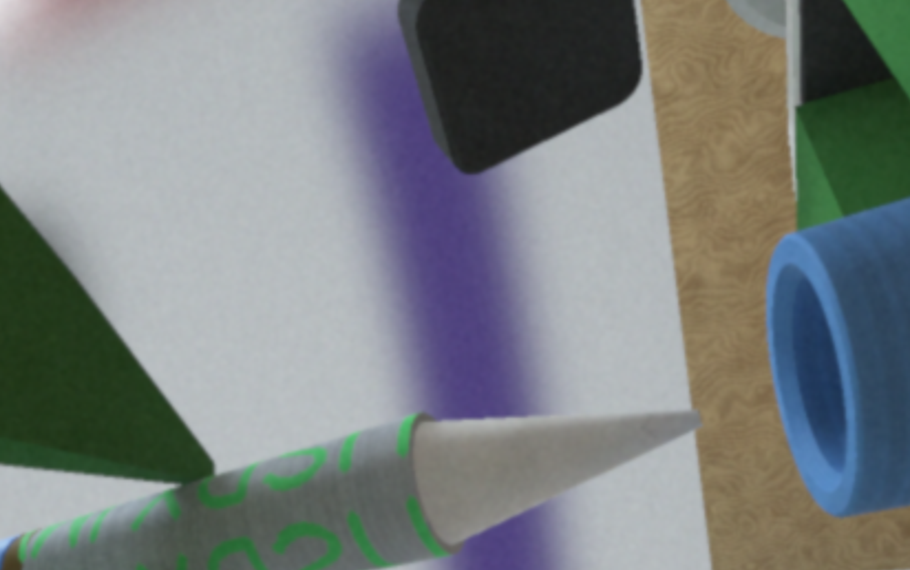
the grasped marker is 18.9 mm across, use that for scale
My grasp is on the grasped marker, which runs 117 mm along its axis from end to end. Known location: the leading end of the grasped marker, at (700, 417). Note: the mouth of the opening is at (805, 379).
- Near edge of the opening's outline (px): (835, 371)
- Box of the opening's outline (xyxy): [776, 278, 840, 477]
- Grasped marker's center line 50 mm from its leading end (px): (308, 516)
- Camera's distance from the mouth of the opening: 10.4 cm
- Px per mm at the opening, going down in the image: 9.8
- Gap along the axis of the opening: 9.6 mm
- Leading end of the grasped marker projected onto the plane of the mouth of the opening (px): (802, 394)
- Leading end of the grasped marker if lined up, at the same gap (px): (700, 404)
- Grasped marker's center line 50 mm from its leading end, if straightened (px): (281, 514)
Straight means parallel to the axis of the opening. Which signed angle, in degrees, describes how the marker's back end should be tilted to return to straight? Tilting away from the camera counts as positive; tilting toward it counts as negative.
-10°
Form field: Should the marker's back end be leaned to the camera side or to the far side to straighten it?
The back end should be leaned 10° to the camera side.
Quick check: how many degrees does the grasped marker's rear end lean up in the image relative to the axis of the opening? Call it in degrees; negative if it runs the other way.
-1
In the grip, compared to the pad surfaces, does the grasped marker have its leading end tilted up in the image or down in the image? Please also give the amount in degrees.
Up, 11°
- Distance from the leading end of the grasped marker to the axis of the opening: 2.6 mm
